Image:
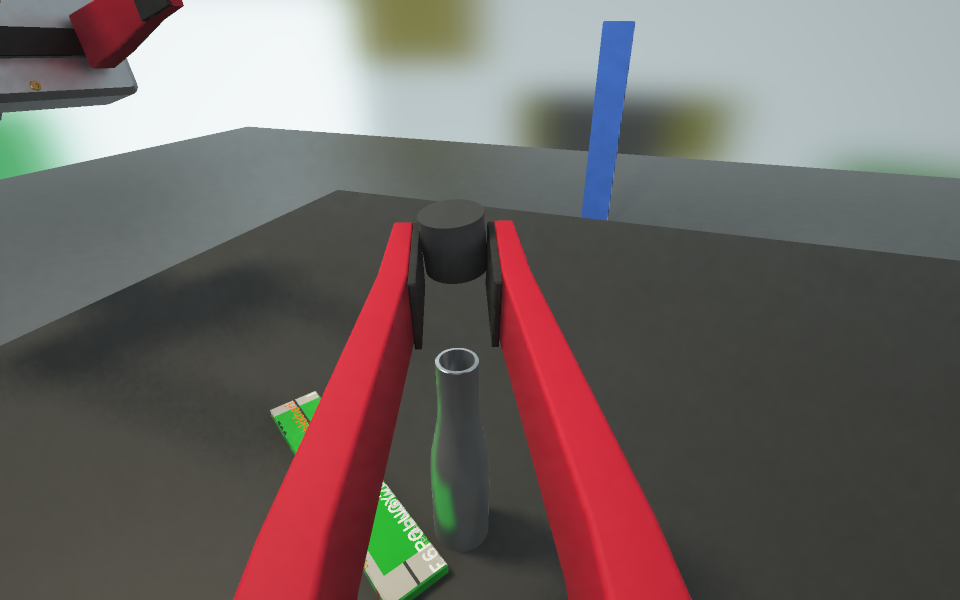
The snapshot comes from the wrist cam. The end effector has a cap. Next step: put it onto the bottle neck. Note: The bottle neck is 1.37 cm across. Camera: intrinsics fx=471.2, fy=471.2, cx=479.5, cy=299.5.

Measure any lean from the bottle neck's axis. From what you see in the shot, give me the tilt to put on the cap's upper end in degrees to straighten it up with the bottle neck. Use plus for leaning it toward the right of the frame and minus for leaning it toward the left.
5°
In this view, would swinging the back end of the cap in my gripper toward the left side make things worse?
Yes
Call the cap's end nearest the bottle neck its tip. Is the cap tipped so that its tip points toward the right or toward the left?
Its tip points toward the right.
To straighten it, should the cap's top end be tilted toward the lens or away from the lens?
Away from the lens, 6 degrees.
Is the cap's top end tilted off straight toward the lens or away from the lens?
Toward the lens, 6 degrees.
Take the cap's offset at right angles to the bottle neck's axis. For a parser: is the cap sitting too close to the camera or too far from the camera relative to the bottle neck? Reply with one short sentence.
It is too far from the camera.
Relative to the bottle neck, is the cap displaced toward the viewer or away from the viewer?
Away from the viewer
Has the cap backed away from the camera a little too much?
Yes
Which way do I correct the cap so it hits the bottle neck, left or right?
left
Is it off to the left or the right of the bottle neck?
right
